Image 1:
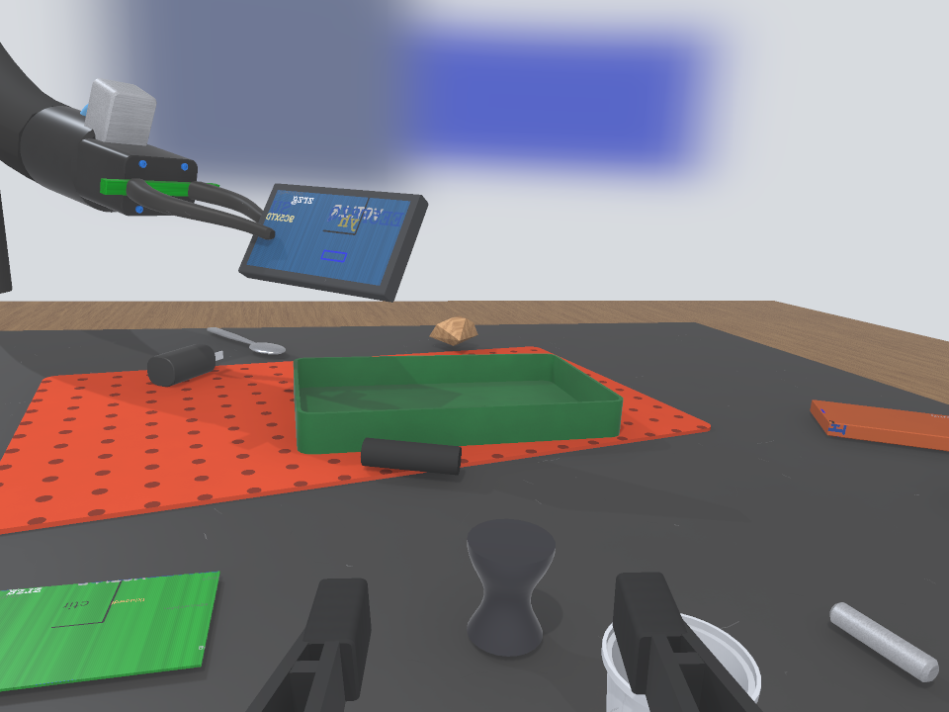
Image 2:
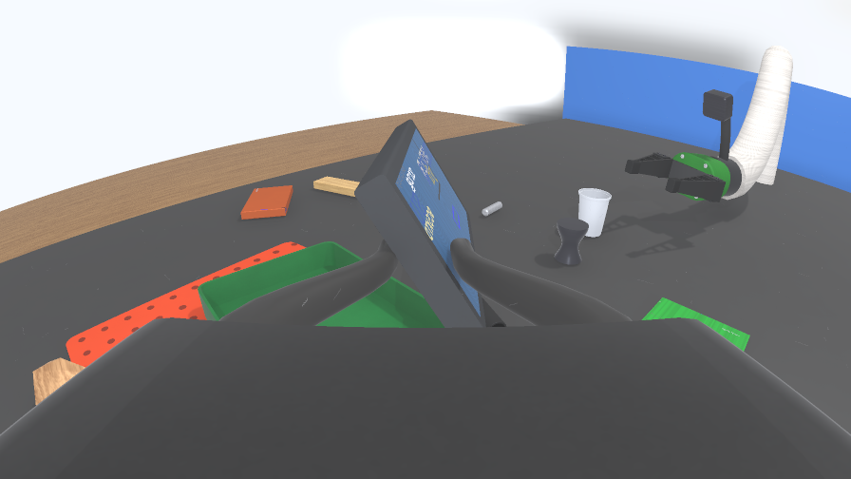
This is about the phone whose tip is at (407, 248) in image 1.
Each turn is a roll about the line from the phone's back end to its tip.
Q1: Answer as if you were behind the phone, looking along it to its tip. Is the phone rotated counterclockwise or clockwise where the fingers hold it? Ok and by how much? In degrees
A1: counterclockwise, 30.7°
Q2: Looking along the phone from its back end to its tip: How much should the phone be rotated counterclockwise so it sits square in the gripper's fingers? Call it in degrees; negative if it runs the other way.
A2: -30.7
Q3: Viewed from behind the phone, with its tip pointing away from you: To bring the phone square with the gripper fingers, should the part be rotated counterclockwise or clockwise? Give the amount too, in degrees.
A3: clockwise, 30.7°
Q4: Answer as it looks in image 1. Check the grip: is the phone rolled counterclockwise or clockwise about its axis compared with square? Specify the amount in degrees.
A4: clockwise, 30.7°
